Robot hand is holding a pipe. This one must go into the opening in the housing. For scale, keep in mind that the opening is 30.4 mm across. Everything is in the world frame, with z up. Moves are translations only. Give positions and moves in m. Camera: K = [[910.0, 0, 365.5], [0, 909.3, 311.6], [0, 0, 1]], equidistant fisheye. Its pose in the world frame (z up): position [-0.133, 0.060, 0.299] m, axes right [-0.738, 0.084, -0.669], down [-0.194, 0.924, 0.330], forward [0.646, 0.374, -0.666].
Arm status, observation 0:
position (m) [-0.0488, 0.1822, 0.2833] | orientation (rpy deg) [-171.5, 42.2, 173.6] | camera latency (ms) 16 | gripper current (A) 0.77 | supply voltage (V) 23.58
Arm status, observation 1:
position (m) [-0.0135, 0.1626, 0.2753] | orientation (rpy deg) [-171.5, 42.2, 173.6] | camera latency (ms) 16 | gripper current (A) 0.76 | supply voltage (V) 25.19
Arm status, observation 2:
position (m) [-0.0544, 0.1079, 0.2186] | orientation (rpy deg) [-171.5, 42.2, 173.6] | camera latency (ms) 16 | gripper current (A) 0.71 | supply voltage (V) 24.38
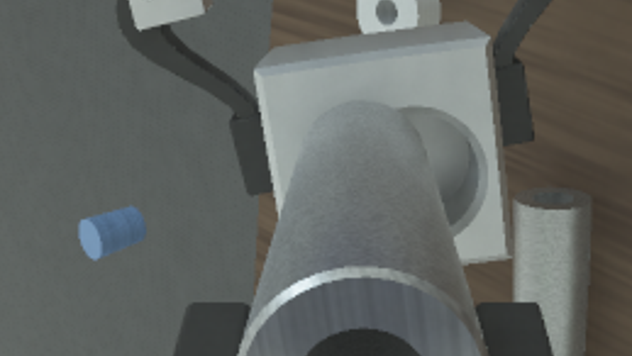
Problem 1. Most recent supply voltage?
24.38 V

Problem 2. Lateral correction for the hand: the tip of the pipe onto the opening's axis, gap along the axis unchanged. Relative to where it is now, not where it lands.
[-0.0088, 0.0050, -0.0081]

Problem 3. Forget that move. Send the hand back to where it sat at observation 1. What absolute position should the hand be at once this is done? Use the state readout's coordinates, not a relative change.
[-0.0135, 0.1626, 0.2753]

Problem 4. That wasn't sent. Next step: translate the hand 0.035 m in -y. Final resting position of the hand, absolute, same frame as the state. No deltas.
[-0.0544, 0.0729, 0.2186]
